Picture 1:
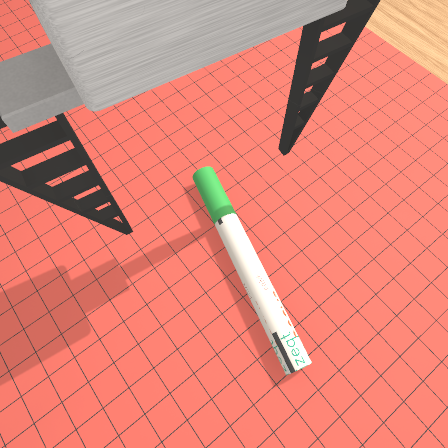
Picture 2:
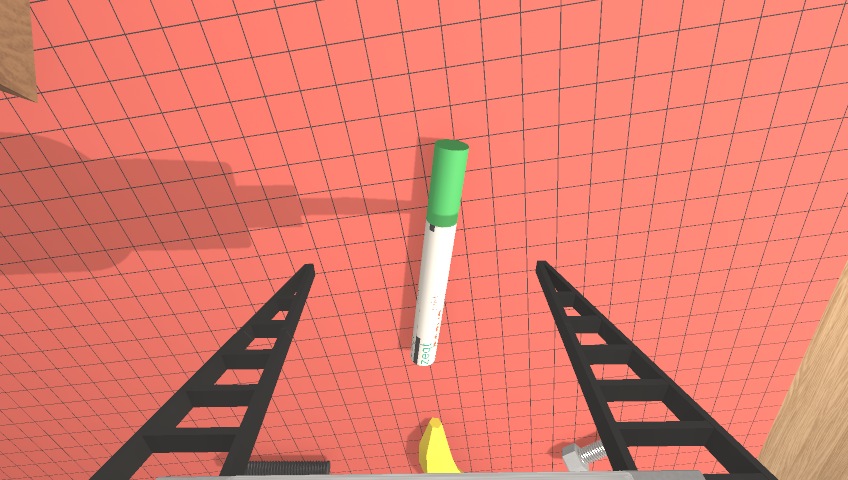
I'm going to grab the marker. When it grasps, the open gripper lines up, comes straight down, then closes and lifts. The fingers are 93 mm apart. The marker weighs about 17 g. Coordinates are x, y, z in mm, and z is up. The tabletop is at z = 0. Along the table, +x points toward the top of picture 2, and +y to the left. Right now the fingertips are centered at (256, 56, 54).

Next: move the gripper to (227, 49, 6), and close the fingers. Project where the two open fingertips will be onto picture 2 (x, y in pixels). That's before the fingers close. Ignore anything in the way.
(353, 261) and (521, 259)

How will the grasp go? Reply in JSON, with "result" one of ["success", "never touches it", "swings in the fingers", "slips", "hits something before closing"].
{"result": "success"}

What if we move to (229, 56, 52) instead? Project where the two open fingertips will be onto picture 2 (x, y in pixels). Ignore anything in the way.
(323, 315) and (526, 312)
